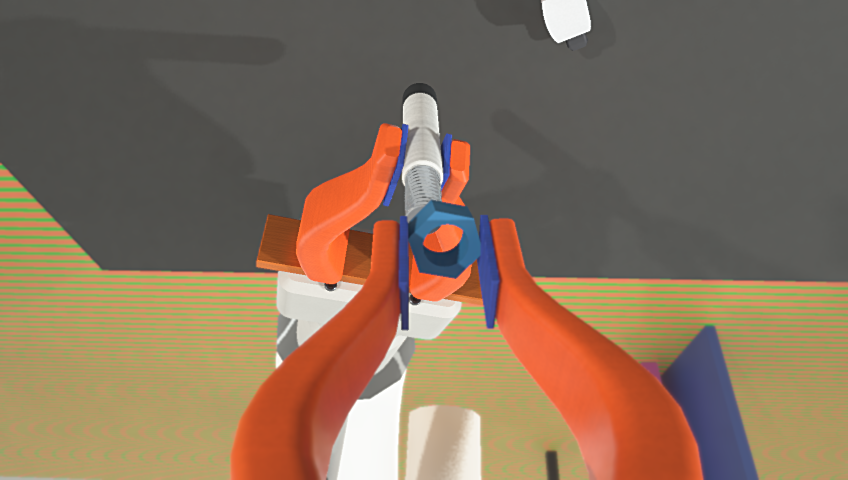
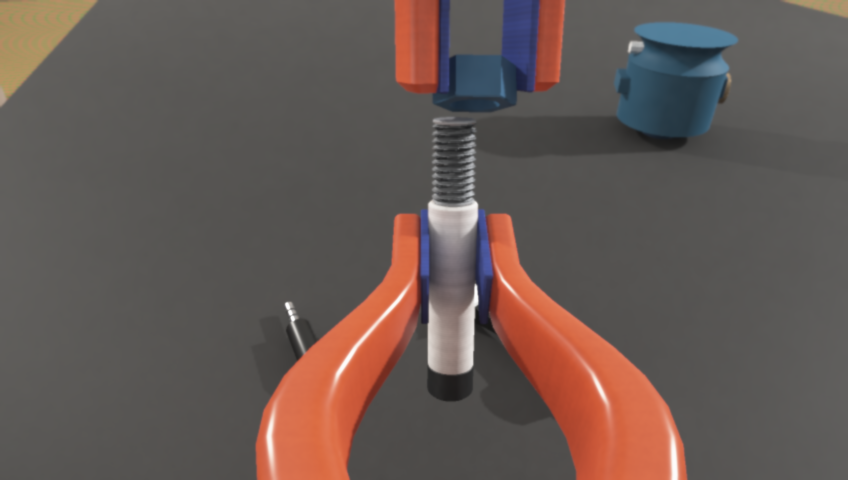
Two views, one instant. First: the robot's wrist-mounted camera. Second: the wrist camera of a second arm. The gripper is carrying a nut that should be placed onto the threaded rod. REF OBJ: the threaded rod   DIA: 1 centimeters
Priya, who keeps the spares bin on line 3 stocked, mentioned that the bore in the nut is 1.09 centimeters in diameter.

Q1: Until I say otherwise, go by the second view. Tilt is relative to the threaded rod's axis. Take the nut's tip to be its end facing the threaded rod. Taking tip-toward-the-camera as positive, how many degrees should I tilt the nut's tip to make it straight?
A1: -17.0 degrees
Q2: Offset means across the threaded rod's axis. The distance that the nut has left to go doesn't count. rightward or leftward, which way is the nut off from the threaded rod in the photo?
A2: rightward
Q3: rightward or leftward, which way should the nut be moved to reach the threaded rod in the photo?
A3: leftward
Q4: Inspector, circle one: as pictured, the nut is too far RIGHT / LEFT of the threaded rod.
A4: Right
